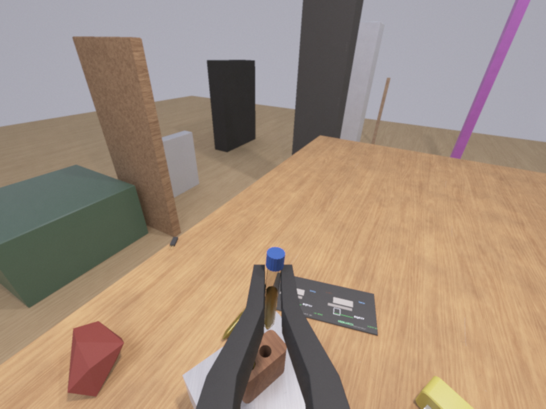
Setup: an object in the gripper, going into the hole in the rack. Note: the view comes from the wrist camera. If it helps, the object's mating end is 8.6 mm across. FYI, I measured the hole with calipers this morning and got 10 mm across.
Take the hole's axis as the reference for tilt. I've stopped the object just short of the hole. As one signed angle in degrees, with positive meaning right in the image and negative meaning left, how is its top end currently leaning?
2.9°
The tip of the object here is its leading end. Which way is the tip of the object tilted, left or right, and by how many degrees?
Left, 2.9 degrees
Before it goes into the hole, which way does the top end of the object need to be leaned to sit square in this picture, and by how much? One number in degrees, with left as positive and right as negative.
2.9°
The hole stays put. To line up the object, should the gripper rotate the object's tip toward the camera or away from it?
Rotate the tip 2.0° away from the camera.
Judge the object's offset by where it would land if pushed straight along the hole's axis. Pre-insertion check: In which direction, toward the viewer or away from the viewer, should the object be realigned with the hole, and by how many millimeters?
Away from the viewer, 4 mm
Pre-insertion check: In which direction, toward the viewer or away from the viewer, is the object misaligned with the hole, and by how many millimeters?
Toward the viewer, 4 mm
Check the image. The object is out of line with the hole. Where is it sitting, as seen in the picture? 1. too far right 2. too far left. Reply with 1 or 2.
1
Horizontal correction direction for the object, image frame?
left
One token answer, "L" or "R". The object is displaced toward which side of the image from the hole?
R
